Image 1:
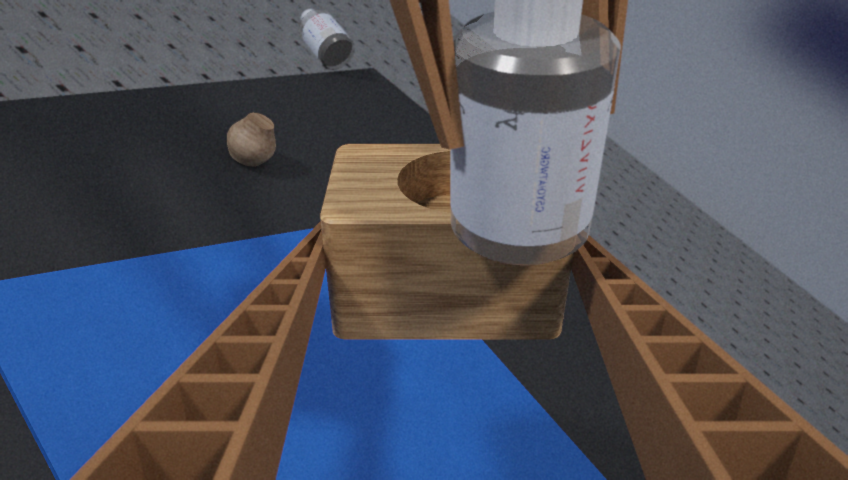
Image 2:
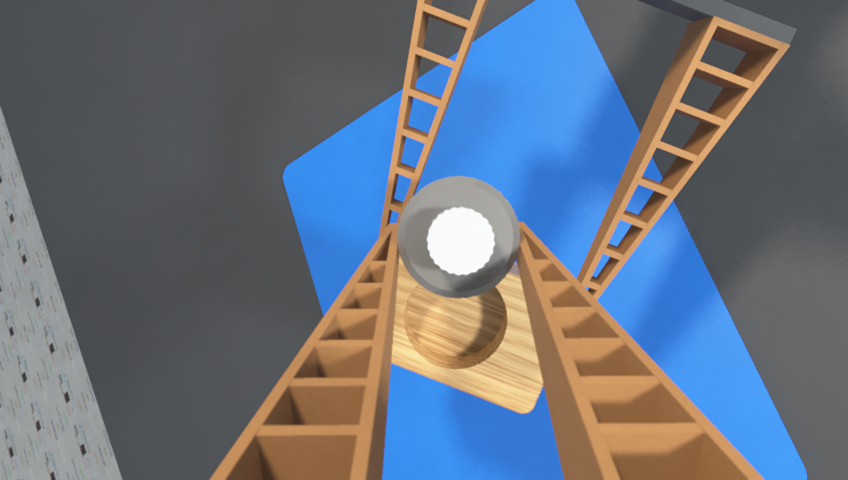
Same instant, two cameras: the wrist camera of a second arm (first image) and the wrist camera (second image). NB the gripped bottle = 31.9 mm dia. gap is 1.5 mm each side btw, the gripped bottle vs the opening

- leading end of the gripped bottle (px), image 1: x=518, y=227
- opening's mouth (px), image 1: x=461, y=179
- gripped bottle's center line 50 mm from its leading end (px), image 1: x=537, y=10
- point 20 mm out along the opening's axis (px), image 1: x=464, y=110
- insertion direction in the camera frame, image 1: [0.00, 0.83, 0.56]
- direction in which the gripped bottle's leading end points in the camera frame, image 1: [0.02, 0.80, 0.61]
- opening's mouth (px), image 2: x=455, y=319
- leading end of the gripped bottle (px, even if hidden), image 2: x=453, y=228
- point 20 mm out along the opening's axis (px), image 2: x=455, y=334
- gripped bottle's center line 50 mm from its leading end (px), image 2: x=459, y=239
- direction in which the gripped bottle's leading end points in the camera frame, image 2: [0.01, -0.07, 1.00]
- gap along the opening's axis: 3.1 mm
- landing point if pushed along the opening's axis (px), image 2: x=453, y=228
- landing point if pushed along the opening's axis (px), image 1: x=517, y=238
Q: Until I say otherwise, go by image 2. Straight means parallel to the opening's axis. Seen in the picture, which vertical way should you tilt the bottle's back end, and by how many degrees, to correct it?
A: Down, 2°
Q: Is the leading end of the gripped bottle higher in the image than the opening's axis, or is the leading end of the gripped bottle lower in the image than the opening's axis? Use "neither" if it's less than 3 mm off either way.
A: higher
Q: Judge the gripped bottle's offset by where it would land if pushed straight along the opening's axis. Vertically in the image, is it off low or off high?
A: High
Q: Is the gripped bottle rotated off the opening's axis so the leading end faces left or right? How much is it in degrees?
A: left, 2 deg
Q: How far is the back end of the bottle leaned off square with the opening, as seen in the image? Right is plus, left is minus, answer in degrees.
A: 2°
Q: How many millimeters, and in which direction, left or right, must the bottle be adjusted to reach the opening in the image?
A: 0.9 mm, right
